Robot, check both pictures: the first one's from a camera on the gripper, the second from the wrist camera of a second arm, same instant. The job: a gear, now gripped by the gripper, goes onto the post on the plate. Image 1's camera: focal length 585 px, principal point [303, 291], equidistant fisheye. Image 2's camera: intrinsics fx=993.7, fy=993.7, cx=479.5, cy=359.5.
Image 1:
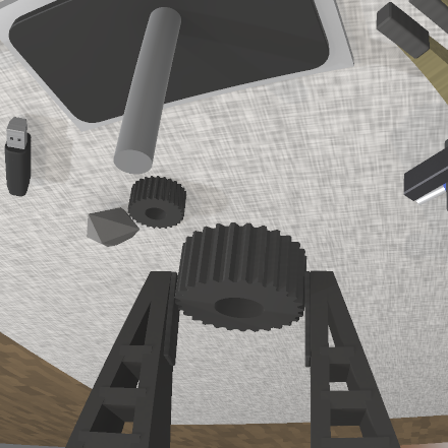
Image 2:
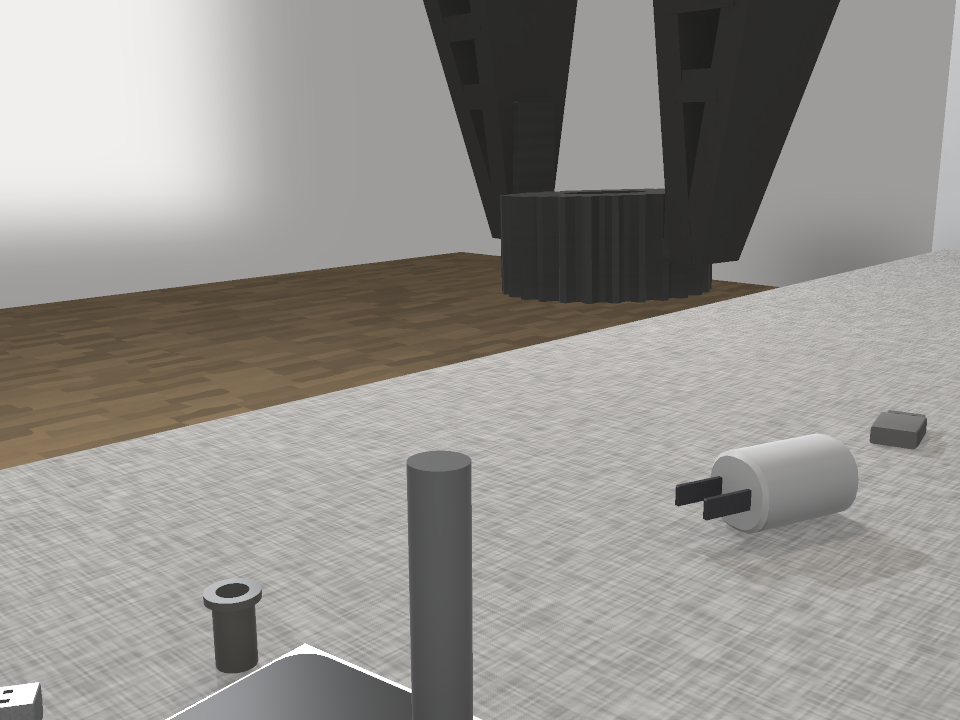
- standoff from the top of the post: 30.6 mm
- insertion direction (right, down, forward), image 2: [0.00, 0.97, 0.22]
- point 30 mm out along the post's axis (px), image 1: [114, 265]
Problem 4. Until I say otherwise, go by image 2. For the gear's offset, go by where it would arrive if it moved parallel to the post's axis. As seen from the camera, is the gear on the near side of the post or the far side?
near
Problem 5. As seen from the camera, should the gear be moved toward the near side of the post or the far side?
far
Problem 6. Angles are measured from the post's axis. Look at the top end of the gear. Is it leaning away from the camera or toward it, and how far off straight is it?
Away from the camera, 2 degrees
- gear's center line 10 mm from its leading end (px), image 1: [240, 297]
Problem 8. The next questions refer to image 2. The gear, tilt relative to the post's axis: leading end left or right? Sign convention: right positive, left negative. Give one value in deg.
2
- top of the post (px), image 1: [132, 162]
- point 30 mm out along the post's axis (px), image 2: [436, 271]
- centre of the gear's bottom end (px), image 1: [244, 255]
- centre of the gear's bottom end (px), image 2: [605, 289]
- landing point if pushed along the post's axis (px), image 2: [600, 510]
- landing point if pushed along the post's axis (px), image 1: [250, 145]
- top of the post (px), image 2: [438, 460]
